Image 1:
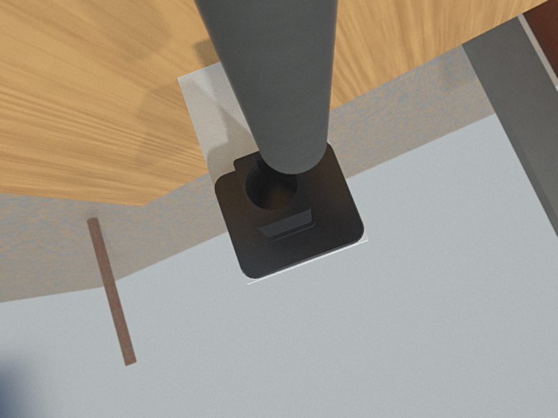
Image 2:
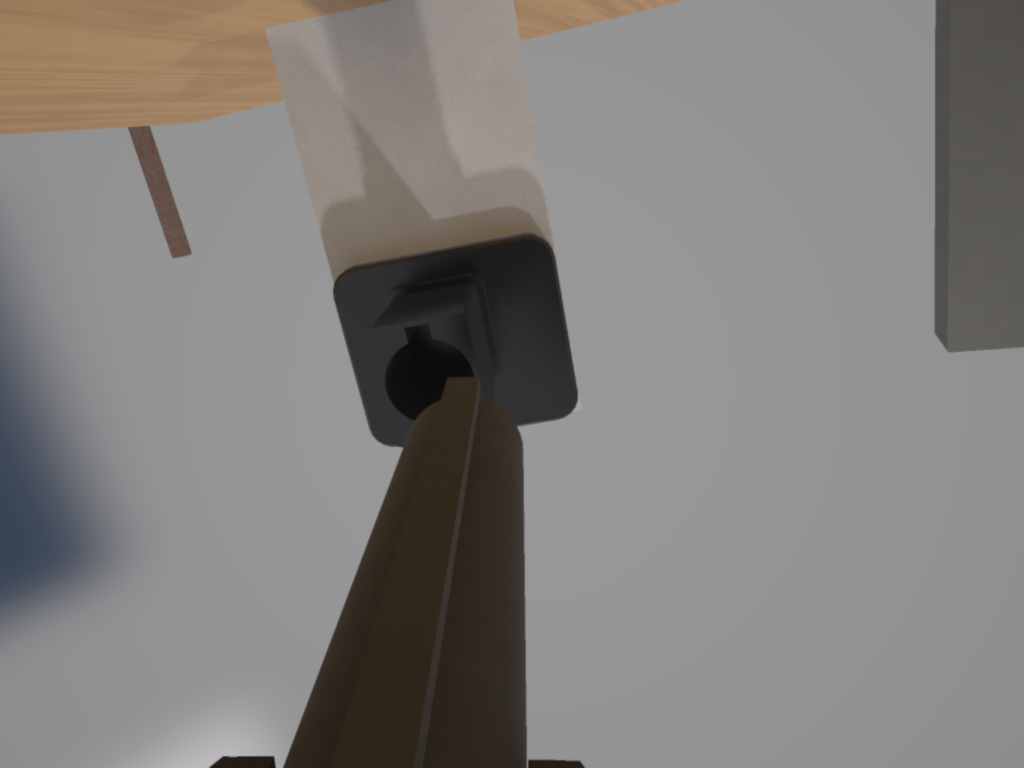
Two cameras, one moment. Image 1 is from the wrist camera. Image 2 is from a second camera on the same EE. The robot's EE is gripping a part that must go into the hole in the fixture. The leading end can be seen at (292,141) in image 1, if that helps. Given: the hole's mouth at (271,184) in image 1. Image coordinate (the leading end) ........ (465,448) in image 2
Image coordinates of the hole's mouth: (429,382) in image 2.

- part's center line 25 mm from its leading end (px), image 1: (287,109)
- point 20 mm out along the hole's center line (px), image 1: (265,171)
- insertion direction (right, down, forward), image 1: [0.09, 0.17, 0.98]
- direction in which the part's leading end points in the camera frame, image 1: [0.09, 0.17, 0.98]
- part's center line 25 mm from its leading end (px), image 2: (453,514)
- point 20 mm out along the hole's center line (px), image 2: (418,411)
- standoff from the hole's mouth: 43 mm
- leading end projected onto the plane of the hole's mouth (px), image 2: (478,376)
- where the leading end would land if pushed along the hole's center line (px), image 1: (298,175)
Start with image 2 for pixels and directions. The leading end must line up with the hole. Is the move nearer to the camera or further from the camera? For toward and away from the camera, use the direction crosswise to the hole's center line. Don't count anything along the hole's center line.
further
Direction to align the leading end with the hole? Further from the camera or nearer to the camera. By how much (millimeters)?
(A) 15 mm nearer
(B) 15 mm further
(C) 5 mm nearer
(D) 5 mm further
D
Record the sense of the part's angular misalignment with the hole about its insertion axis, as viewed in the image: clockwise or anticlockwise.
clockwise
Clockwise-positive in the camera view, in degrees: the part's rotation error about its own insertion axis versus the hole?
11°
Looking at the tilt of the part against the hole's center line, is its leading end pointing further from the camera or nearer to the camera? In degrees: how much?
0°
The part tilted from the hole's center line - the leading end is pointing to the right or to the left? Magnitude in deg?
0°
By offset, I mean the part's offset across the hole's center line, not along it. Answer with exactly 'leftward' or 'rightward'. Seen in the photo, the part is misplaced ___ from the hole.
rightward
